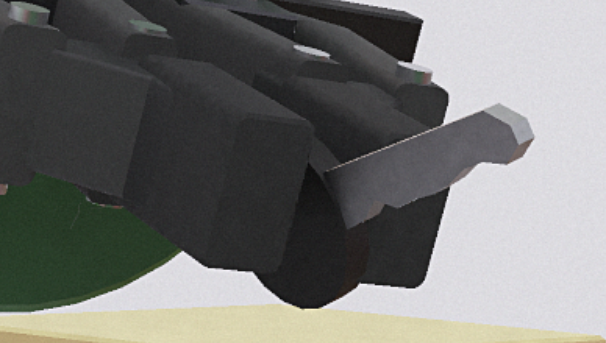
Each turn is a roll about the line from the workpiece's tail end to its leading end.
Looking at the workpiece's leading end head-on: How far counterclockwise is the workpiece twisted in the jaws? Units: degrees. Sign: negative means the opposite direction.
26
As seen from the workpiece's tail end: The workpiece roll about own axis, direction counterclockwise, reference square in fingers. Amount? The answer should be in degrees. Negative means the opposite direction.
-26
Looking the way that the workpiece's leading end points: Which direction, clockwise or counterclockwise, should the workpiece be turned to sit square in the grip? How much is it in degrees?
Counterclockwise, 26°
